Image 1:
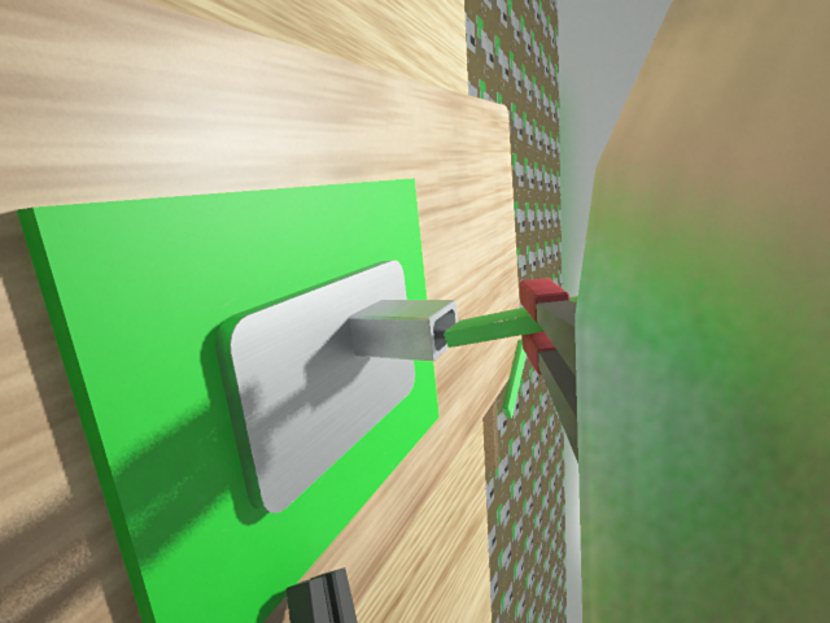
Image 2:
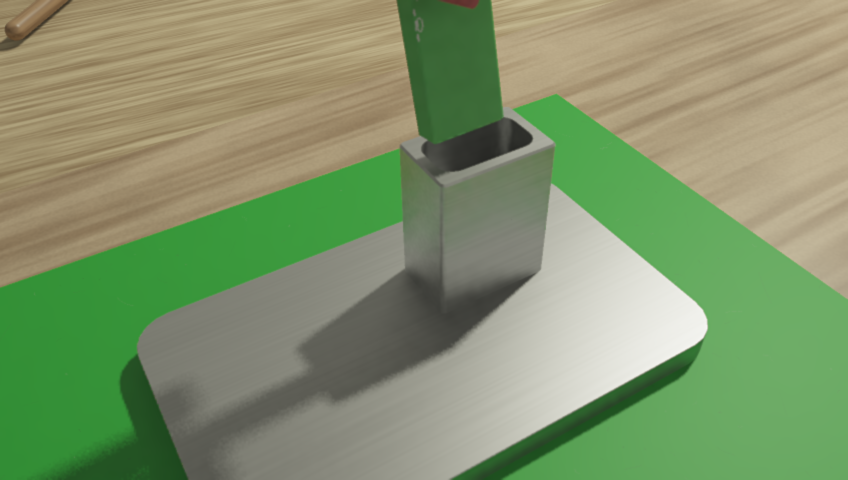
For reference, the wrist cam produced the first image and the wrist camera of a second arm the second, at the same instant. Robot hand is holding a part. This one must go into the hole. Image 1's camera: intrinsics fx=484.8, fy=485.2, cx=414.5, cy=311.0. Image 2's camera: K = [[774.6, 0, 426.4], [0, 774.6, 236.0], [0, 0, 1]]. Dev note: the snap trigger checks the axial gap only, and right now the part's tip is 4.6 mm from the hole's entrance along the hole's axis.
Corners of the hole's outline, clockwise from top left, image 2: (413, 145), (505, 113), (540, 141), (446, 176)
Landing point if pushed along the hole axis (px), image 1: (441, 333)

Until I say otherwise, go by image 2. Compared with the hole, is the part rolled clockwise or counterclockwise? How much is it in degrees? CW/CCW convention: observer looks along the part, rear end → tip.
0°

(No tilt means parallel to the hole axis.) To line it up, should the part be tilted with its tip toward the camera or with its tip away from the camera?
Tilt it 10° with its tip away from the camera.

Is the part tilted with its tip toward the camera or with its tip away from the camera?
It's tilted 10° with its tip toward the camera.
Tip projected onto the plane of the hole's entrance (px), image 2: (461, 149)

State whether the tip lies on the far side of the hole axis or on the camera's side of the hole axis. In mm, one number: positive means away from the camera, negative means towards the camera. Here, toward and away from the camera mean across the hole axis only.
-2.2
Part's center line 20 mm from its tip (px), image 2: (446, 13)
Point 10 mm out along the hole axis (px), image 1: (472, 330)
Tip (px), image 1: (453, 333)
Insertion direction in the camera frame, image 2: [0.01, 0.75, 0.66]
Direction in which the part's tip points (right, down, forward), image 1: [-0.84, 0.19, 0.51]

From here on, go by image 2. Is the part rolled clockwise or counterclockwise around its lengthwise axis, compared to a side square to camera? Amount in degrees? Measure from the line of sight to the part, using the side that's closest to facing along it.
Counterclockwise, 29°

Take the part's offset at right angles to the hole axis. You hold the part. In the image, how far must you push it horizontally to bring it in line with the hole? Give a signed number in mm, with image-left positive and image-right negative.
-2.8 mm

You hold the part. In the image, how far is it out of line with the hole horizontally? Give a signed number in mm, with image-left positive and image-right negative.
+2.8 mm

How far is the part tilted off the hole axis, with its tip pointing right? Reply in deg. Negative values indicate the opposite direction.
8
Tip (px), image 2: (461, 128)
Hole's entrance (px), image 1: (445, 329)
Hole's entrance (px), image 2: (477, 143)
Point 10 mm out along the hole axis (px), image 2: (479, 94)
